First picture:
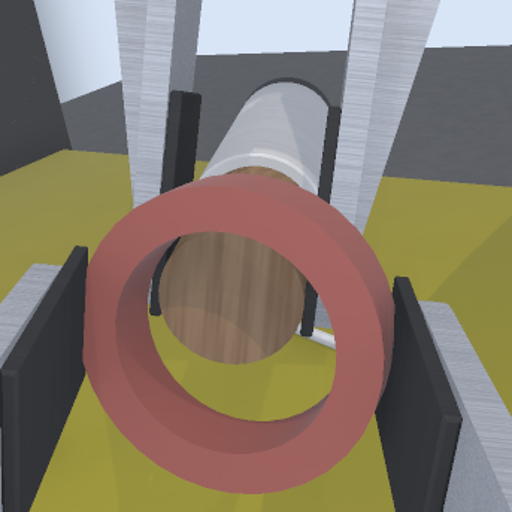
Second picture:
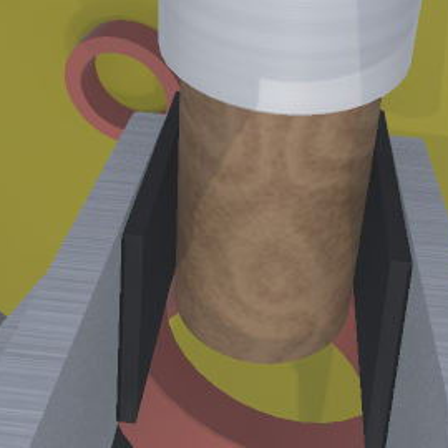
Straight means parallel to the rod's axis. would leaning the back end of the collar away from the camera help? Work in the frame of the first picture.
yes

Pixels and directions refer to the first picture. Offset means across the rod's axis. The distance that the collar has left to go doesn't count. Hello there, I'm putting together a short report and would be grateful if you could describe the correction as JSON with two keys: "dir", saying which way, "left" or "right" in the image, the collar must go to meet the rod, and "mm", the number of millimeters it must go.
{"dir": "left", "mm": 3.5}

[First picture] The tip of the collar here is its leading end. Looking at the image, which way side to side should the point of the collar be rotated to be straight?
Left

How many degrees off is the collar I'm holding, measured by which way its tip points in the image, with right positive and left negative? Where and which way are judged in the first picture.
13.1°

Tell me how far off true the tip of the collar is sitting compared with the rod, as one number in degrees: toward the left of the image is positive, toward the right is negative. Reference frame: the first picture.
-13.1°
